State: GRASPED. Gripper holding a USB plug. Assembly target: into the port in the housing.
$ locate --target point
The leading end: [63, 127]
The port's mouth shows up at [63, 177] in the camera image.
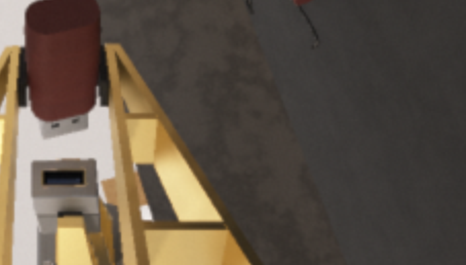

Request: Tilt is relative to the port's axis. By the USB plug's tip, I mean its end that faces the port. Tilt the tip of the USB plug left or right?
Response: Right
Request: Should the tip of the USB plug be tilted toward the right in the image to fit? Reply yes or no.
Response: yes
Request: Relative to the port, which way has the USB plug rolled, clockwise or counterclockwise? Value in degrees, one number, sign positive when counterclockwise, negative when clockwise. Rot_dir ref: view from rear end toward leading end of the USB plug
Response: +15
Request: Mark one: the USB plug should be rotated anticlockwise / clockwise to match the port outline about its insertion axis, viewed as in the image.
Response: clockwise
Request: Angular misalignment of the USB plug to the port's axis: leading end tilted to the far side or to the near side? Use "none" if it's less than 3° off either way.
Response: none
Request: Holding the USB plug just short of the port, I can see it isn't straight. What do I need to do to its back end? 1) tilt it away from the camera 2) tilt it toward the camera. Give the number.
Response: 2
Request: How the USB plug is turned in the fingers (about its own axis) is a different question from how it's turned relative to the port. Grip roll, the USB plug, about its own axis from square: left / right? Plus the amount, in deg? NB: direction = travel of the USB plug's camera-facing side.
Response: 15° right
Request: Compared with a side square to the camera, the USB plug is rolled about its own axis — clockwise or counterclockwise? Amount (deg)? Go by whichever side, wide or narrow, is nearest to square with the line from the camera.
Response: 16° counterclockwise
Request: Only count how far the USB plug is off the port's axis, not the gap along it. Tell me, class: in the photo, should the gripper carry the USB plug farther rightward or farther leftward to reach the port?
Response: It should carry it farther leftward.
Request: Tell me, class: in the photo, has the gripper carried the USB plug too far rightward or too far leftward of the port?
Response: It has carried it too far rightward.
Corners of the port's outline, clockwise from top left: [42, 170], [84, 169], [85, 185], [42, 186]
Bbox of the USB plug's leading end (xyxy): [38, 115, 88, 140]
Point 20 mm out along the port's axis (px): [58, 146]
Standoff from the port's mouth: 30 mm
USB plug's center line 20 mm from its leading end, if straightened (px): [56, 86]
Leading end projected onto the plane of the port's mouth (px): [70, 176]
